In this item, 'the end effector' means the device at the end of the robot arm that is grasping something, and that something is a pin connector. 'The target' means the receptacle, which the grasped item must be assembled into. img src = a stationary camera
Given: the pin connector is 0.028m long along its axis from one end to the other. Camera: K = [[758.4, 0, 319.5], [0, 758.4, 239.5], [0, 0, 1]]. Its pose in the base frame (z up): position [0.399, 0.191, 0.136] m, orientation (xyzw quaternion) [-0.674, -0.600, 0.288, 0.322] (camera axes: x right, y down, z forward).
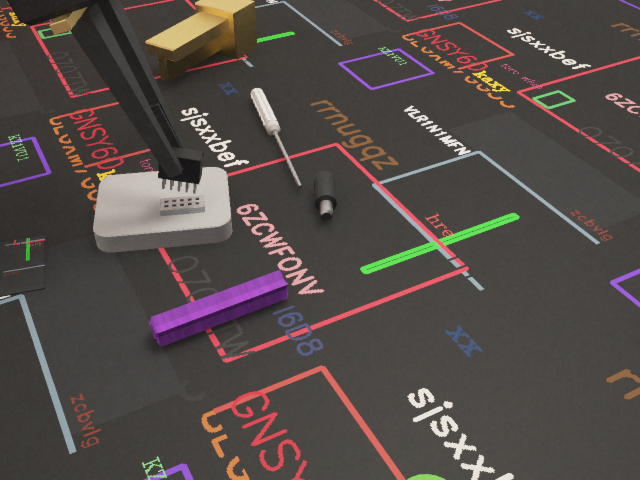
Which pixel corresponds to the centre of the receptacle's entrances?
(181, 202)
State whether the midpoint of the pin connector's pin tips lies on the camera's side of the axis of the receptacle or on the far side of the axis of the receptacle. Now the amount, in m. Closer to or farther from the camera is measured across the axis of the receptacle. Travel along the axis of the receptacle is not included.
0.0009 m to the far side
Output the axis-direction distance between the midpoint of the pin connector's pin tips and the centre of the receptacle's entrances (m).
0.0106
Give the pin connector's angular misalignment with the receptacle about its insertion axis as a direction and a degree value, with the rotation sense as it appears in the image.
clockwise 11 deg
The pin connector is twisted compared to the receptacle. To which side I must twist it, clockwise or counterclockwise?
Counterclockwise
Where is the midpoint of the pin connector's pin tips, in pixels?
(179, 188)
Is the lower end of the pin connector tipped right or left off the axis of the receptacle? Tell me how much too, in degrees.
9° left
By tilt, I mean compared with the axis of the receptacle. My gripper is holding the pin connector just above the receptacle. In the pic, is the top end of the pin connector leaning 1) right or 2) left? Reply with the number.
1
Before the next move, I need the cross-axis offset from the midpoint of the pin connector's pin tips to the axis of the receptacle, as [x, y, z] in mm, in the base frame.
[0.9, 0.3, 0.0]
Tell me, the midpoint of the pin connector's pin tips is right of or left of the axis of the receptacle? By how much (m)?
0.0002 m left
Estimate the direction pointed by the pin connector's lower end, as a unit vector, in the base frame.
[-0.01, -0.15, -0.99]
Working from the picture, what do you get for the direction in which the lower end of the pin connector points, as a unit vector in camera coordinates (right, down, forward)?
[-0.15, 0.78, 0.61]
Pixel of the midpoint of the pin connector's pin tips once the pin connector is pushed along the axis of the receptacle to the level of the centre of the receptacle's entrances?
(181, 201)
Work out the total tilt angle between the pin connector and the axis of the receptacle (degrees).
9
